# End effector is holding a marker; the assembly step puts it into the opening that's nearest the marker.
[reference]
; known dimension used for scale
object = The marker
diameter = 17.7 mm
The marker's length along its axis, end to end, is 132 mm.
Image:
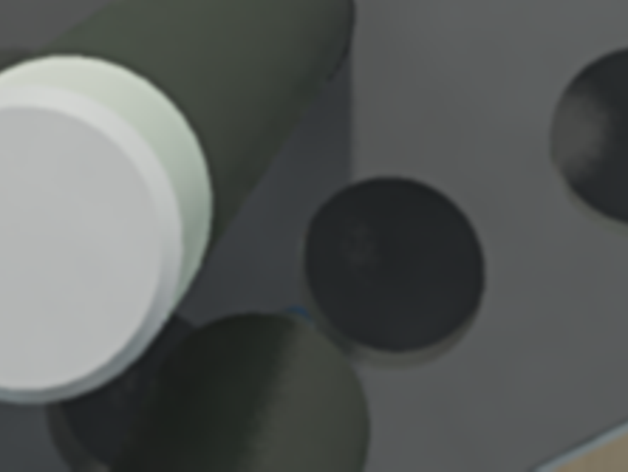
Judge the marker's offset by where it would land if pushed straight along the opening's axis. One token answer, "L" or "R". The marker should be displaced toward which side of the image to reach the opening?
R
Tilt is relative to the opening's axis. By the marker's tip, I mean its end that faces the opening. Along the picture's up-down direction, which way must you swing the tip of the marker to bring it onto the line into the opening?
Downward
